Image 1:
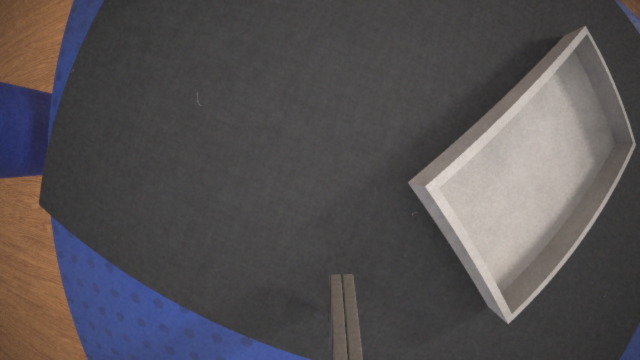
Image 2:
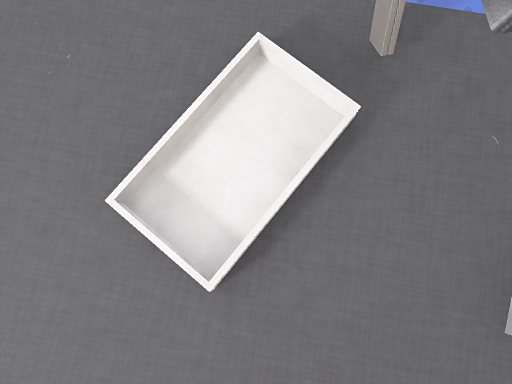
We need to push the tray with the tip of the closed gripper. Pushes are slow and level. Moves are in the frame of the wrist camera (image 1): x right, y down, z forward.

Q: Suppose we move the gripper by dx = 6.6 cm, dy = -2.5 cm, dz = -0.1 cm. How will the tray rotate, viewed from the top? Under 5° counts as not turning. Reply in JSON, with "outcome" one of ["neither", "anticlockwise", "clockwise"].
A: {"outcome": "neither"}
